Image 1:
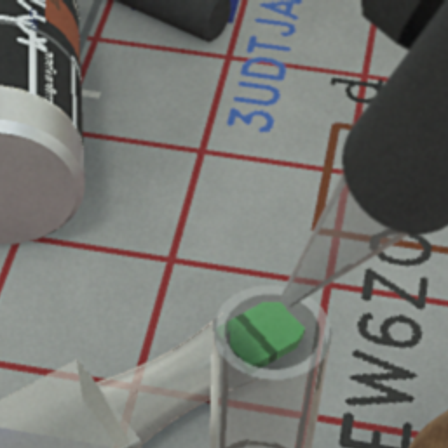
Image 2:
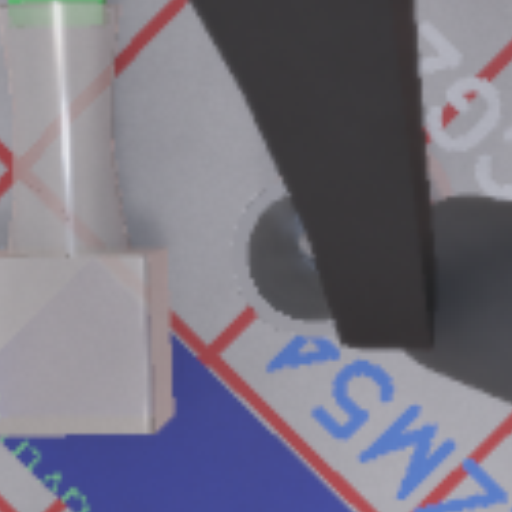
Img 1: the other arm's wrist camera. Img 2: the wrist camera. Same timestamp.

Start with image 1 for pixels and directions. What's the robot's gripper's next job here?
Swing the gripped workpiece's tail end 14.5° left and 18.5° to the far side, pivoting on its leading end. Shift the gripped workpiece 2 mm left and 1 mm to the near side. Then slide it straight in.
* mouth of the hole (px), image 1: [272, 330]
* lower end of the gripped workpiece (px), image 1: [288, 299]
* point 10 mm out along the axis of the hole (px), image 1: [276, 287]
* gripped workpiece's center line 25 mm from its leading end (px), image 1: [349, 232]
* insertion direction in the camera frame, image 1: [-0.01, 0.55, 0.84]
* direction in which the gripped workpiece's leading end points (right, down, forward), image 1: [-0.22, 0.22, 0.95]
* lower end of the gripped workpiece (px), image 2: [310, 241]
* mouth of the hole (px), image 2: [313, 256]
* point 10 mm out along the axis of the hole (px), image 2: [302, 264]
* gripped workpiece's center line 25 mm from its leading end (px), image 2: [392, 265]
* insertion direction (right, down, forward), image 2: [0.03, -0.15, 0.99]
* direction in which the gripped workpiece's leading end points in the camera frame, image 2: [-0.37, -0.15, 0.92]
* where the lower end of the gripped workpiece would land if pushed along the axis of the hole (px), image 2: [317, 236]
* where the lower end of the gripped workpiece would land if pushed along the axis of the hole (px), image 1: [285, 326]

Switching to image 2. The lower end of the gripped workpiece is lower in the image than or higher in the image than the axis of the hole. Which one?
higher

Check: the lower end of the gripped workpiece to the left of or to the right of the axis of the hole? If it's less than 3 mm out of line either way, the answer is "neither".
neither
